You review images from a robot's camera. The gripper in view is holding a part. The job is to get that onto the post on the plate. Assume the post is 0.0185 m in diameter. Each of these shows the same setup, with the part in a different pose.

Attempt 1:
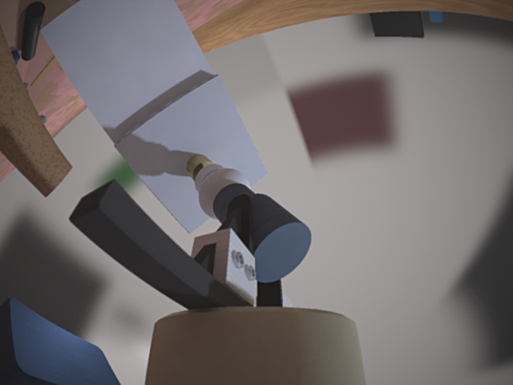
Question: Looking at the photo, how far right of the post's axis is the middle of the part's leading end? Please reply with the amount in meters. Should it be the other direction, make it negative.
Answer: 0.0000
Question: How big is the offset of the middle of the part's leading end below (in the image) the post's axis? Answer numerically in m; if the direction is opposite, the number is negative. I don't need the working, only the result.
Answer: 0.0000
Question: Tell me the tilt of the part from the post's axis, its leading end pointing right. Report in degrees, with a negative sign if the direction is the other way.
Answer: 0
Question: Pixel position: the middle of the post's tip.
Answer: (205, 174)

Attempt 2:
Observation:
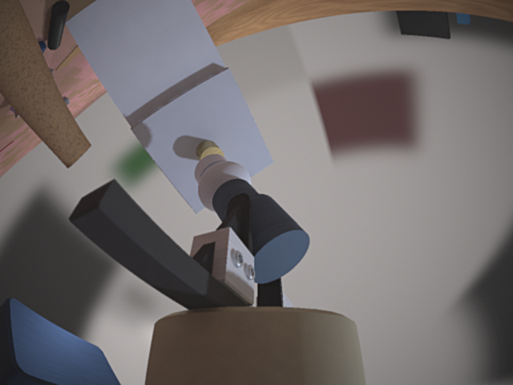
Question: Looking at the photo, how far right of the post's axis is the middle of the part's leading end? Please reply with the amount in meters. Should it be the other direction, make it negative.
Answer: -0.0074
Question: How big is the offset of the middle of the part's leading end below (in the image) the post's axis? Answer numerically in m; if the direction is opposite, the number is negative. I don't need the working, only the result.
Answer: -0.0040
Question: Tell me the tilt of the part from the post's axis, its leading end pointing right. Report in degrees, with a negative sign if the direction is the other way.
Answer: -5
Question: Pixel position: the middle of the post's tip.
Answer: (212, 158)

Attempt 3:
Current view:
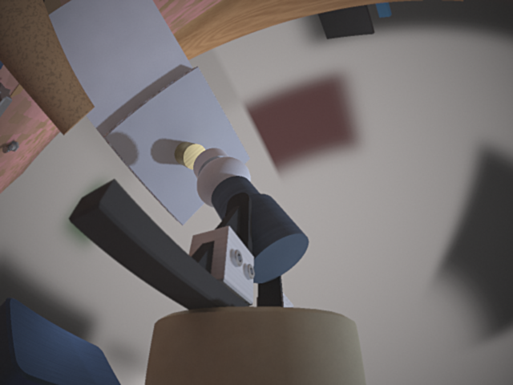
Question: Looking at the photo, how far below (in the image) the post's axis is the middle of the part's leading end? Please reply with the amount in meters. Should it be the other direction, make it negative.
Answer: 0.0013
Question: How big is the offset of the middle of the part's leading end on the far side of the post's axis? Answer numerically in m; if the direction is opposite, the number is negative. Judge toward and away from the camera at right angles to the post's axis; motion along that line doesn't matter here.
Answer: -0.0012
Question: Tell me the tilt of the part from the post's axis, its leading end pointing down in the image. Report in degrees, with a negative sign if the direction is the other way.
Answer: -20
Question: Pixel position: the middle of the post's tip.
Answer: (195, 157)

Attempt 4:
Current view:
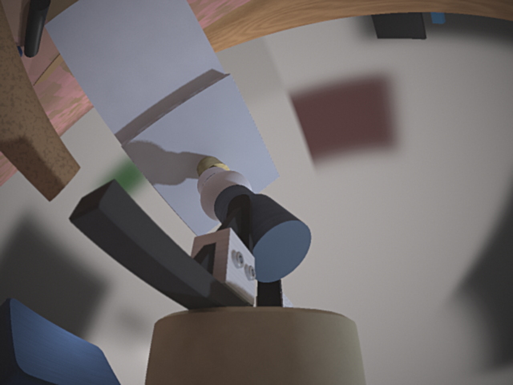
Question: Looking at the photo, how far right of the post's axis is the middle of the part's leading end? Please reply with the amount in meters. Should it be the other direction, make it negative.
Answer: -0.0039
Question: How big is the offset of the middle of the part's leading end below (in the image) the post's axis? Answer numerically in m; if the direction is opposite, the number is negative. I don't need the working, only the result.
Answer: 0.0030
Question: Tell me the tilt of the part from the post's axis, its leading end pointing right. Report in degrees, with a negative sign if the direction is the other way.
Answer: 1
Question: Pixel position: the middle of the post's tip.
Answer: (217, 176)

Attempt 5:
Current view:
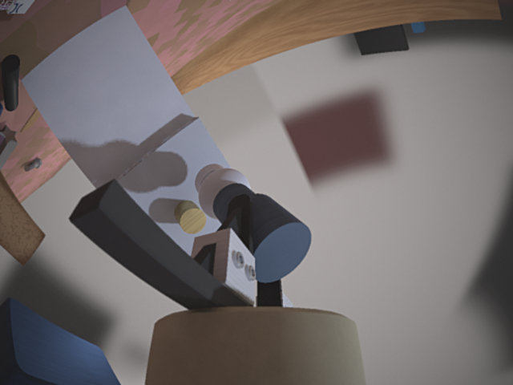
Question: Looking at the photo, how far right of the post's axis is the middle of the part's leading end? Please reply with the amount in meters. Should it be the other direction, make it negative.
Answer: 0.0140
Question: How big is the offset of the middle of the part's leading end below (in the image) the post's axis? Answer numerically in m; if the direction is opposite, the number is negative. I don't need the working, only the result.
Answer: -0.0266
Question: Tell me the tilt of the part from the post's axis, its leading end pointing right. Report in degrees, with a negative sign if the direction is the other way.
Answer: 1
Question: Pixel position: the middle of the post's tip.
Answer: (193, 221)

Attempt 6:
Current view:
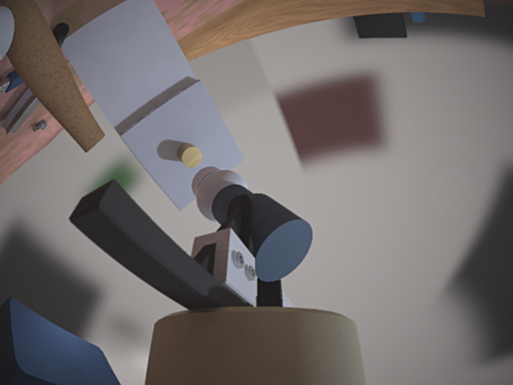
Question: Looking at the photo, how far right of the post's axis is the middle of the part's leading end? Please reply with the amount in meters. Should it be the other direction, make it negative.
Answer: -0.0086
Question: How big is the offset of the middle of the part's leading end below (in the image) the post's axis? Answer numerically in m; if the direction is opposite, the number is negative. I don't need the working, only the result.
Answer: 0.0004
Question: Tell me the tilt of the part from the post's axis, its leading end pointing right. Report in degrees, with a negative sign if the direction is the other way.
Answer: 0
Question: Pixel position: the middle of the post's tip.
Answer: (192, 157)

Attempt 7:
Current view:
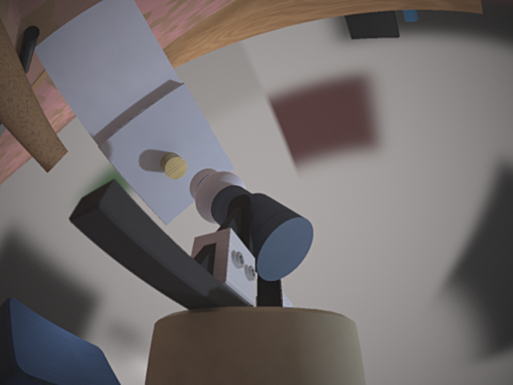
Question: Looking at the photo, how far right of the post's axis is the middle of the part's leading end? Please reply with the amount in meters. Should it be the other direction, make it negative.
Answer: 0.0068
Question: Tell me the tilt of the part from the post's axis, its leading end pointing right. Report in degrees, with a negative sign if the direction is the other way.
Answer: 0
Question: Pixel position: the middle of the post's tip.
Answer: (176, 168)

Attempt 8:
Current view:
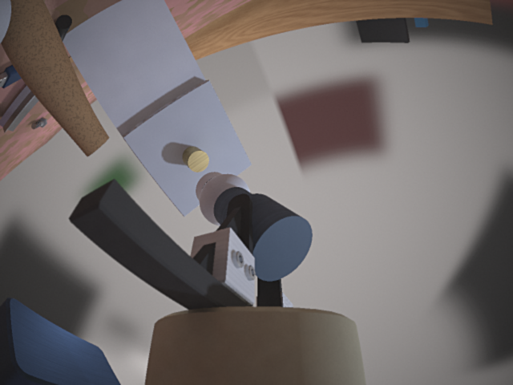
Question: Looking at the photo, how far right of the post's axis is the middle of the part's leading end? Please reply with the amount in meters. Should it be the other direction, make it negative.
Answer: -0.0078
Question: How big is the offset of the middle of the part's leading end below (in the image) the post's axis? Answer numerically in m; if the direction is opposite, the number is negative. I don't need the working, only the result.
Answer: 0.0037
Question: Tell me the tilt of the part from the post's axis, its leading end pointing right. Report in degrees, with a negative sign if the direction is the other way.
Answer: 2
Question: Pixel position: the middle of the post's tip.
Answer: (198, 161)
